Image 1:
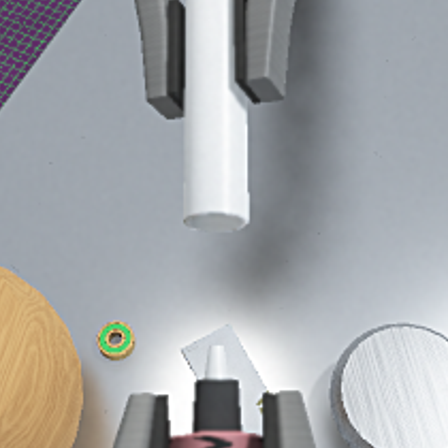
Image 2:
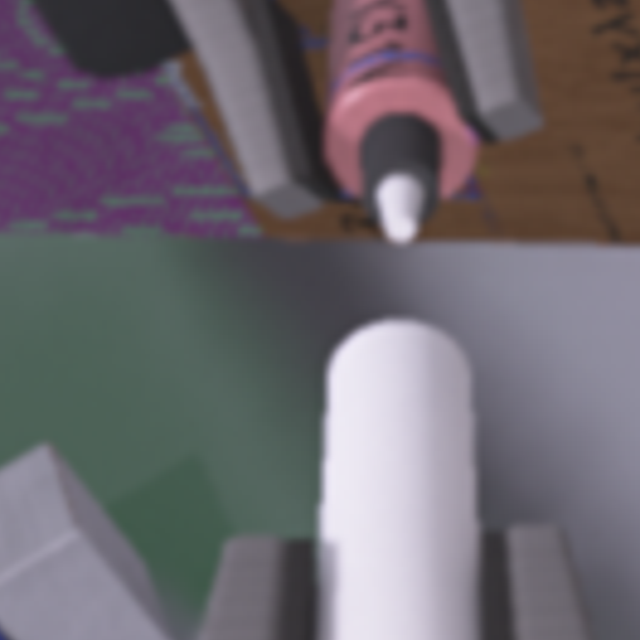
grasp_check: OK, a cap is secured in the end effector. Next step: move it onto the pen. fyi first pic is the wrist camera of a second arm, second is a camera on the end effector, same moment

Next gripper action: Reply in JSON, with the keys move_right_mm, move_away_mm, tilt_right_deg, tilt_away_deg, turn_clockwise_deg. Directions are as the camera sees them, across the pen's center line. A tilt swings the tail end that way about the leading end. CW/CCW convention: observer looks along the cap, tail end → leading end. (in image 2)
{"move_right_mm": 0.0, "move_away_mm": 0.0, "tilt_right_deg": 0, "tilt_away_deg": 0, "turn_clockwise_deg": 0}
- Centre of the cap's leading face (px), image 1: (216, 223)
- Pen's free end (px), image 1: (216, 346)
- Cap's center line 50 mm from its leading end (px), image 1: (215, 4)
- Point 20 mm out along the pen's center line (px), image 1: (216, 244)
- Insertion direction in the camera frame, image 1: [0.02, 0.94, -0.34]
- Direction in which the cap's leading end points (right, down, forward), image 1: [0.02, 0.94, -0.34]
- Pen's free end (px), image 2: (400, 229)
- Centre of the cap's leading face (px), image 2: (400, 376)
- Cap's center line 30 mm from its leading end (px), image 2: (399, 613)
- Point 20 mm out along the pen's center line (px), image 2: (400, 347)
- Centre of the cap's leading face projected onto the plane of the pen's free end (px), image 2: (400, 229)
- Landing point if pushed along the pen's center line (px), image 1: (216, 346)
